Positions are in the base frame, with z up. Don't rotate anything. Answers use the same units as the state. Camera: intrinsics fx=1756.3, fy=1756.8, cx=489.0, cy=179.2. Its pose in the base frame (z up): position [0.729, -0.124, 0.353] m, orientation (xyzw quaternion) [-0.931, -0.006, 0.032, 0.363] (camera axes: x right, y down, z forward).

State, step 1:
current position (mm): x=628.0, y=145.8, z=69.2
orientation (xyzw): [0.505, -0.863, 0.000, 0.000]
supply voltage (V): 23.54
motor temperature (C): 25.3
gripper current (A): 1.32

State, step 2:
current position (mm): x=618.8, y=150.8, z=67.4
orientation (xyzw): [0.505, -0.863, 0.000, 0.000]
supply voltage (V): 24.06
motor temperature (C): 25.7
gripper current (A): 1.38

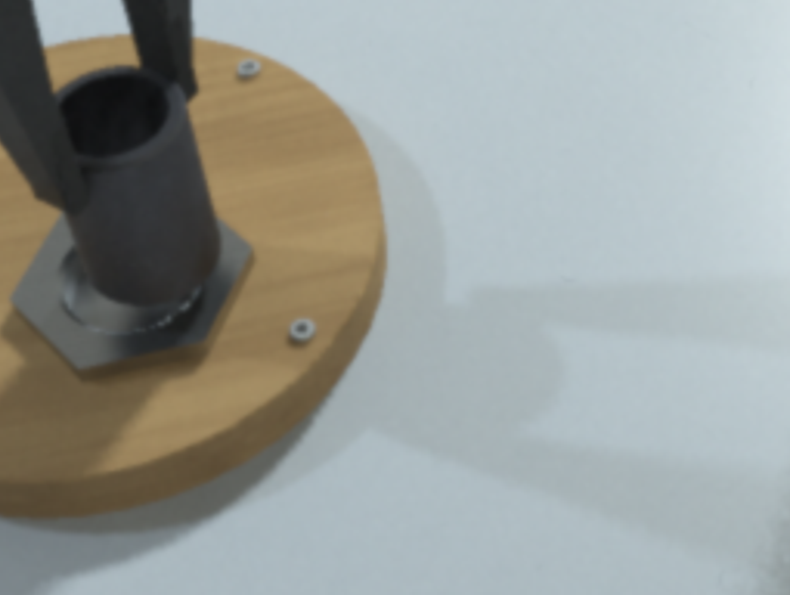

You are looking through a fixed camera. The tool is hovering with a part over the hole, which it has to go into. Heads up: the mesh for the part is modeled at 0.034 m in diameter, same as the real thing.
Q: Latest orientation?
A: [0.505, -0.863, 0.000, 0.000]
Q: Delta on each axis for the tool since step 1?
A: x=-9.2, y=5.0, z=-1.8
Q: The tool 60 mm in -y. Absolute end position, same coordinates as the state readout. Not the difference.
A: x=618.8, y=90.8, z=67.4
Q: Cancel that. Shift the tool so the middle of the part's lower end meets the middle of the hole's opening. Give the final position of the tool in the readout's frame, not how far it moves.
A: x=611.9, y=150.8, z=59.6
